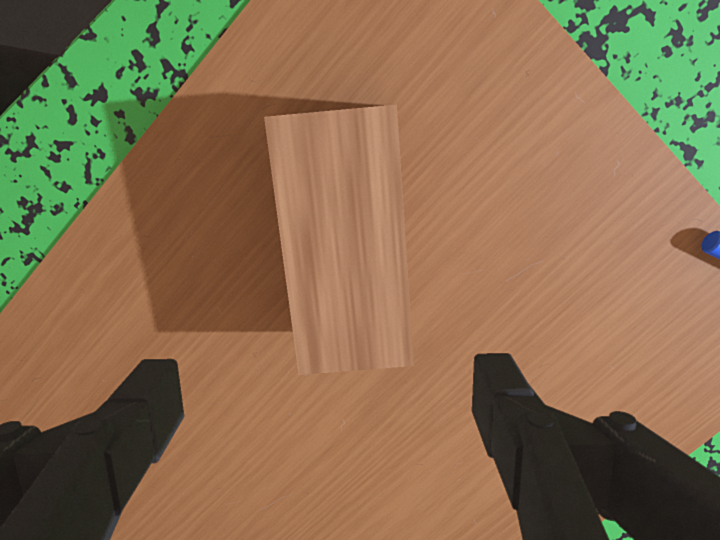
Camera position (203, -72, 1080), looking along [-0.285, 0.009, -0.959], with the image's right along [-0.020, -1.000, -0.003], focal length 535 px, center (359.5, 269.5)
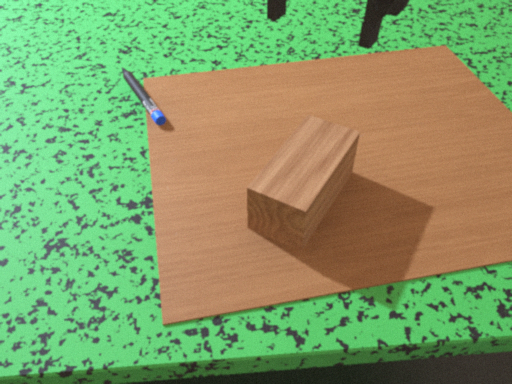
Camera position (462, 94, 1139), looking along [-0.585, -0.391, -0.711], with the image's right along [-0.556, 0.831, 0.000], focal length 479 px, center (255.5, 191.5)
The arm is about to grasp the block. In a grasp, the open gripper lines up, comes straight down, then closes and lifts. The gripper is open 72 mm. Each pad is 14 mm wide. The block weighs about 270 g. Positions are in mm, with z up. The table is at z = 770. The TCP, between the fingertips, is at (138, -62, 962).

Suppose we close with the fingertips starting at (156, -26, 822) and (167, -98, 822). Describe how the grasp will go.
It's held firmly, and lifts cleanly.
